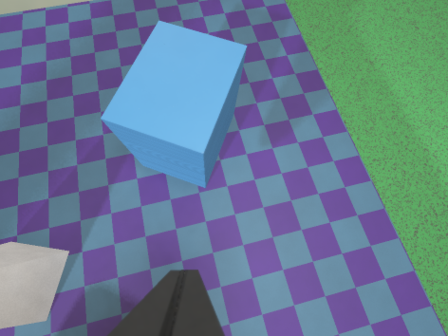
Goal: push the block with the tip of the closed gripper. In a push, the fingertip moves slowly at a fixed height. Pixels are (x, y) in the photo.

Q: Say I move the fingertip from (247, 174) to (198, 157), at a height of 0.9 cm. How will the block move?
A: It slides, and turns clockwise by about 25° (seen from above).
